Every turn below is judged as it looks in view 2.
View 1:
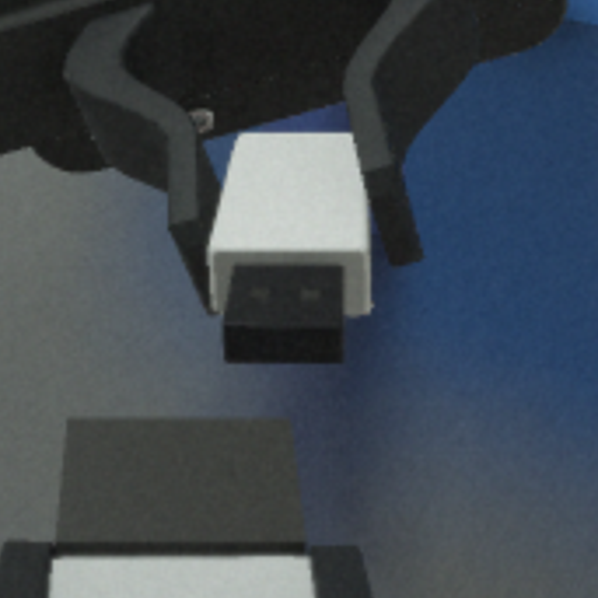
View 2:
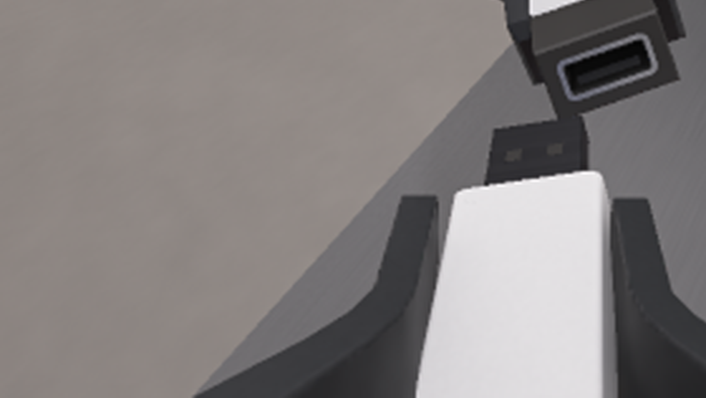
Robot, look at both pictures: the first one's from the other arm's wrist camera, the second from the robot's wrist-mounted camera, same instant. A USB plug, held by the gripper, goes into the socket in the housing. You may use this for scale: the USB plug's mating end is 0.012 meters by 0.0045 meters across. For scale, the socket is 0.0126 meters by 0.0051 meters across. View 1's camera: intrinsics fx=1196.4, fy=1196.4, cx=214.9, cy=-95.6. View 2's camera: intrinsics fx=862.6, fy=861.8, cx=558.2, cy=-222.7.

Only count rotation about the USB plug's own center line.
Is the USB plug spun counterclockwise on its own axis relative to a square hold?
Yes

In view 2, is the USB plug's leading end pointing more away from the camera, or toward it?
Away

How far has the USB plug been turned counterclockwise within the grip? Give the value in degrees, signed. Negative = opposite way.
14

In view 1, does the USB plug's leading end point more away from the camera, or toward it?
Toward
